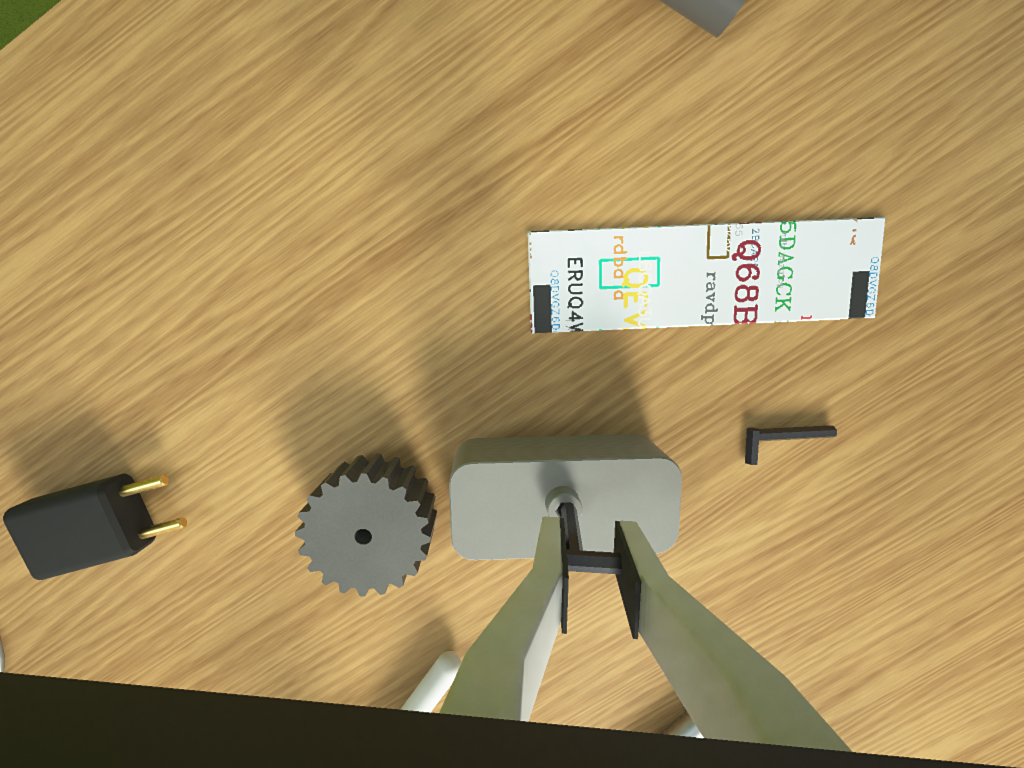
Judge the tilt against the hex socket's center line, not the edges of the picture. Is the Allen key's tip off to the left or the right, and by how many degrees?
The right, 5.5°
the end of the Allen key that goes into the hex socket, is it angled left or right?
right
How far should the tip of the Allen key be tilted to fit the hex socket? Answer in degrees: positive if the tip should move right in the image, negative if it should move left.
-5.5°
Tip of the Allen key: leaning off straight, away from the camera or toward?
Away
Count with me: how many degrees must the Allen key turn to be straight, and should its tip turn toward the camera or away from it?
5.7 degrees, toward the camera.
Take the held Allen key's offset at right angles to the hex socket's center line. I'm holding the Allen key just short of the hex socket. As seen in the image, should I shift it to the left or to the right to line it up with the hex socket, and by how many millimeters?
To the left, 1.4 mm
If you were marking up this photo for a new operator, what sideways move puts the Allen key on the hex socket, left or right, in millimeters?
Left, 1.4 mm
